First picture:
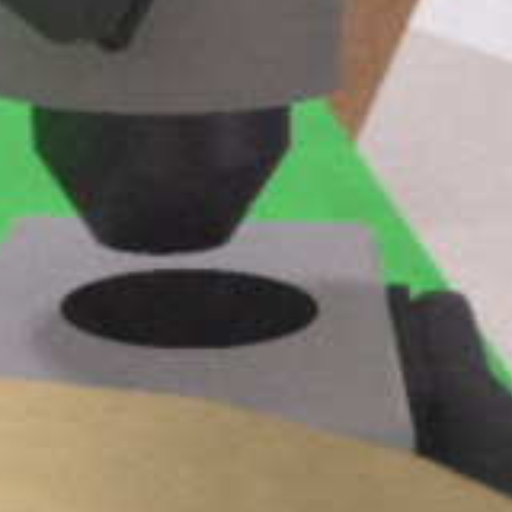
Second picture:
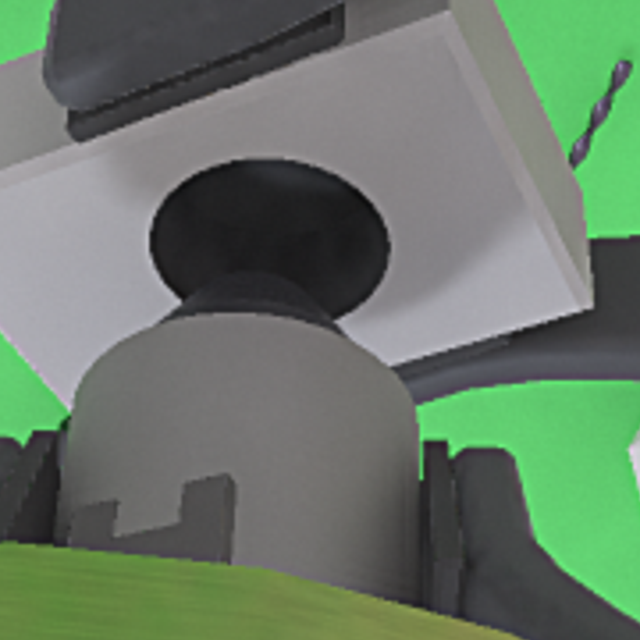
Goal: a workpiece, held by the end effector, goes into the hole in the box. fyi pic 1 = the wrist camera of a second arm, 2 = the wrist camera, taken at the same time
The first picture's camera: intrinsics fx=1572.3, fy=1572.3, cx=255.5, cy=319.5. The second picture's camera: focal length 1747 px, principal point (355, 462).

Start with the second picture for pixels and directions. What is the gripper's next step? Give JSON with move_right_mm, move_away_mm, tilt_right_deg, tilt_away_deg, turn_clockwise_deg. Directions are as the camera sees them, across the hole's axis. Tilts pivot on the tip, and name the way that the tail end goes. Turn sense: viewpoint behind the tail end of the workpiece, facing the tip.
{"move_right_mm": 1.0, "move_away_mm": -3.2, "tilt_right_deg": 0, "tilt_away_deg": -1, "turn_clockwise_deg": 0}
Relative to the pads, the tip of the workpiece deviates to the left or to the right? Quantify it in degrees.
0.2° right
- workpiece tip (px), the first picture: (163, 236)
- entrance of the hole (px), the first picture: (189, 305)
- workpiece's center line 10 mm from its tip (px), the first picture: (161, 112)
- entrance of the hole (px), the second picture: (269, 249)
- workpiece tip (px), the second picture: (253, 316)
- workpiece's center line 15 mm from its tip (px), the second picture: (244, 455)
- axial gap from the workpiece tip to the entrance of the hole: 4.9 mm
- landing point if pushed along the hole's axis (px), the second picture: (256, 275)
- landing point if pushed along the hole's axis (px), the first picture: (163, 295)
